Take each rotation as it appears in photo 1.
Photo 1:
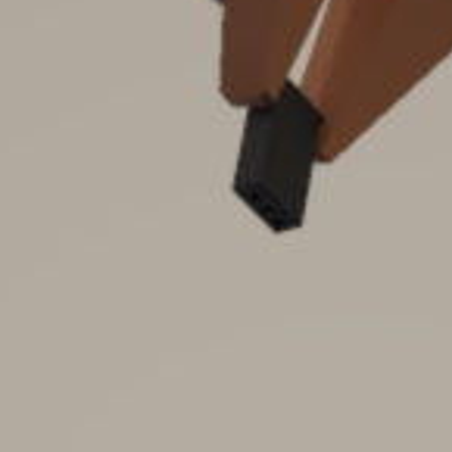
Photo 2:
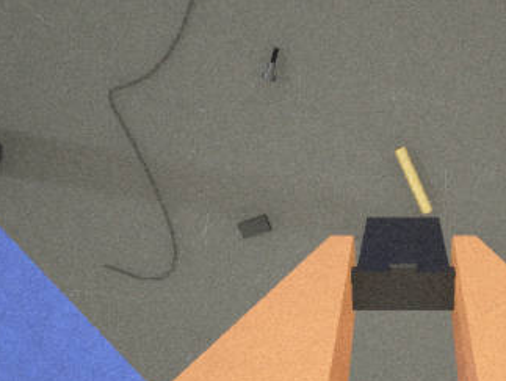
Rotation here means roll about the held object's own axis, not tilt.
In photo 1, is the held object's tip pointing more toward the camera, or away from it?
toward
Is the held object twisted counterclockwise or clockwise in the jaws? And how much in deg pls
0°
